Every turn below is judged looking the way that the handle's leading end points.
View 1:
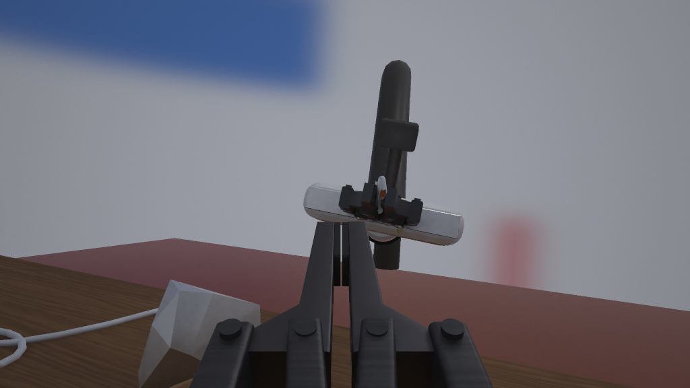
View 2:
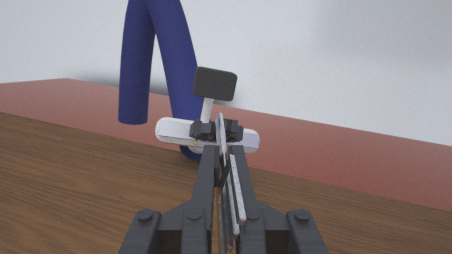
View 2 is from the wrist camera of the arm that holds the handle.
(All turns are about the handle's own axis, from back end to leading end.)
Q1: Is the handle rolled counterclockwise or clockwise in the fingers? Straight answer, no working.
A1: clockwise
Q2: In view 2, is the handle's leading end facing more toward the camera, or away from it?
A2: away
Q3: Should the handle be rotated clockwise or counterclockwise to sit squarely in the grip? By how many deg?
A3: 19 degrees counterclockwise
